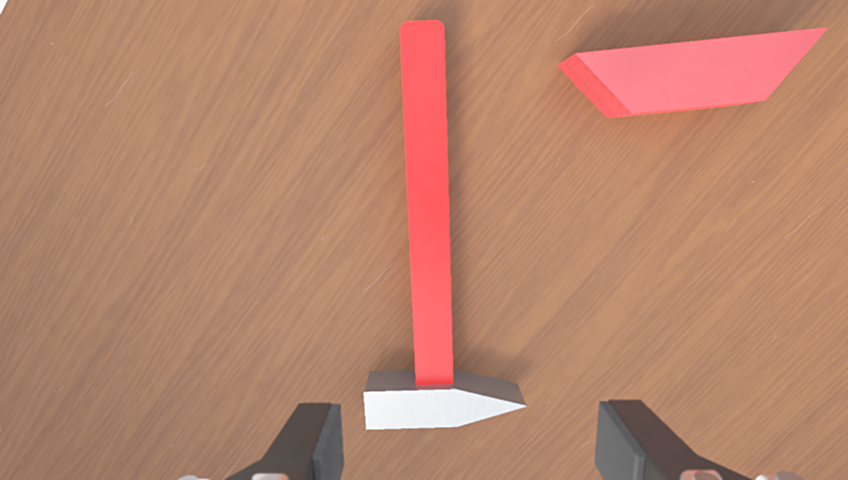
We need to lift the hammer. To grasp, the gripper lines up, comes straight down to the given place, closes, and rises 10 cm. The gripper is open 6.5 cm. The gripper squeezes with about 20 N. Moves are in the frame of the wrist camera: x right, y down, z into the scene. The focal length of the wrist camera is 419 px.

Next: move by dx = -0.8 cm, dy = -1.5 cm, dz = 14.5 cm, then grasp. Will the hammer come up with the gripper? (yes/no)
yes

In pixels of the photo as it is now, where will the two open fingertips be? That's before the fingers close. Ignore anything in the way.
(375, 297) and (483, 295)
